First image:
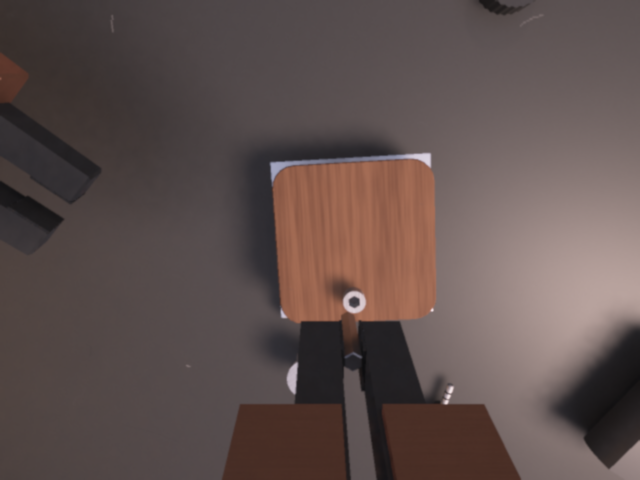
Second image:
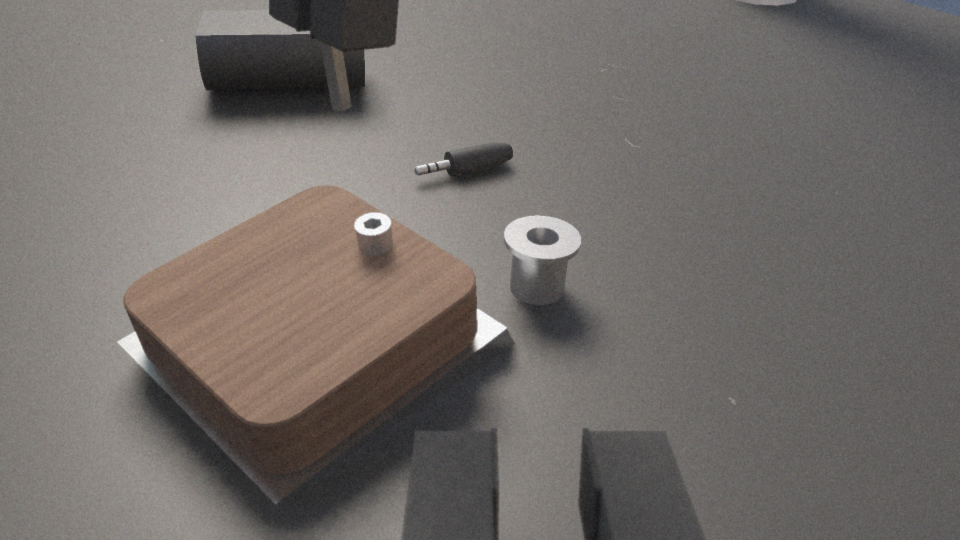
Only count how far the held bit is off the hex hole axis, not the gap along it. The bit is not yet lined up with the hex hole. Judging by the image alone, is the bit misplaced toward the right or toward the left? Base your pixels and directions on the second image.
Toward the left
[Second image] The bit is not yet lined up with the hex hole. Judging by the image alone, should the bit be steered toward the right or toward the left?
Toward the right
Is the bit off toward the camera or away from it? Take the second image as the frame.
toward
